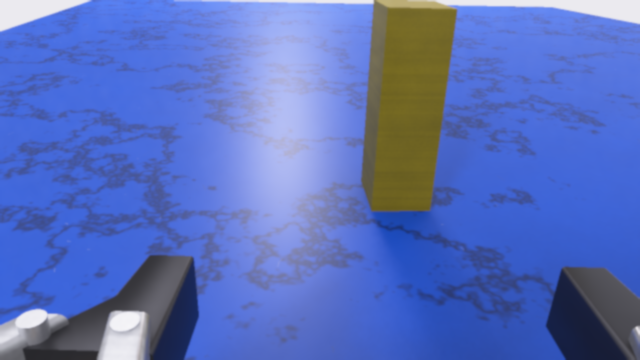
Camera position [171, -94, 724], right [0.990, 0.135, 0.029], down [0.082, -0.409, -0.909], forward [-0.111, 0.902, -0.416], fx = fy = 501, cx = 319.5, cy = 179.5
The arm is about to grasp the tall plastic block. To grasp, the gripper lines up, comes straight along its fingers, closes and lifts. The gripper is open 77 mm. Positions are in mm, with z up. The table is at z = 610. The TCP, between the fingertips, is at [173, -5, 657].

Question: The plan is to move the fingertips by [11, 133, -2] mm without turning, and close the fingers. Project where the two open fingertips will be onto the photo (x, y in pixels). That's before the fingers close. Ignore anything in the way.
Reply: [324, 116] and [494, 121]

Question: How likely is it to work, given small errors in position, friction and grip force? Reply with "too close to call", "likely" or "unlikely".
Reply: too close to call

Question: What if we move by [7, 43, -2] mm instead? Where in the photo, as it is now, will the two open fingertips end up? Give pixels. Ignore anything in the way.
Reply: [272, 205] and [534, 213]

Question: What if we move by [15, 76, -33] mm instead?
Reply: [312, 242] and [516, 248]

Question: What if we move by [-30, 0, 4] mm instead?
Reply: [64, 259] and [415, 269]

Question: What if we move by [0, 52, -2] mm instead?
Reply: [257, 192] and [503, 199]

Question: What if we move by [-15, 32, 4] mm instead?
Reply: [184, 198] and [465, 206]

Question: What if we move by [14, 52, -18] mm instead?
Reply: [300, 241] and [539, 248]
